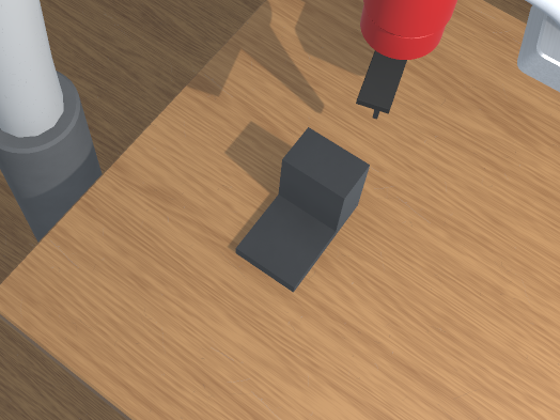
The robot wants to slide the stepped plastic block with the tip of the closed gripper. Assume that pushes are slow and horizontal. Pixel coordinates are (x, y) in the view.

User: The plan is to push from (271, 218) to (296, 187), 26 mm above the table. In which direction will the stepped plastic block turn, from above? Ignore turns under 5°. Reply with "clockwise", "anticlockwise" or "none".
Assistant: clockwise
